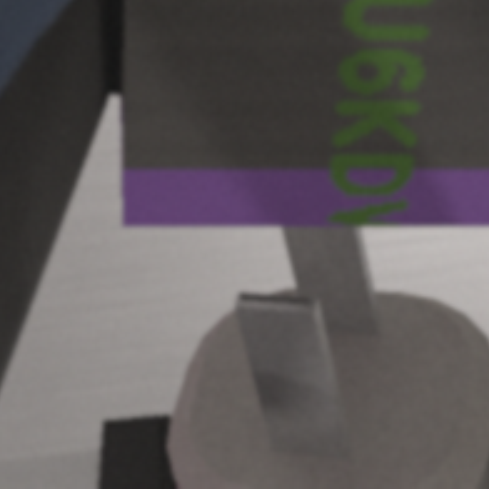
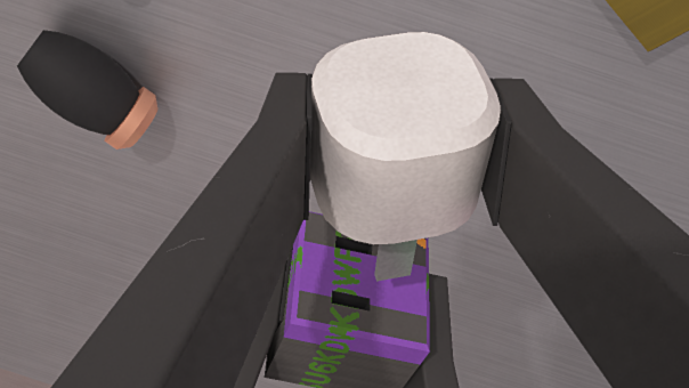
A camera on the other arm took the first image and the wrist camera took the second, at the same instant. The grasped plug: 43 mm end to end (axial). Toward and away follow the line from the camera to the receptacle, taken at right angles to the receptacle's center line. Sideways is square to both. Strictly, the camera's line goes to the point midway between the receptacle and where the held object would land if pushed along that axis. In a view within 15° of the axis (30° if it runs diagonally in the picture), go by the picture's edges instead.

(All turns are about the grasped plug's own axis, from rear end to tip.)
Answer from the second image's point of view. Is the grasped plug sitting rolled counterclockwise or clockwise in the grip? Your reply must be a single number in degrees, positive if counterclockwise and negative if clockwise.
14
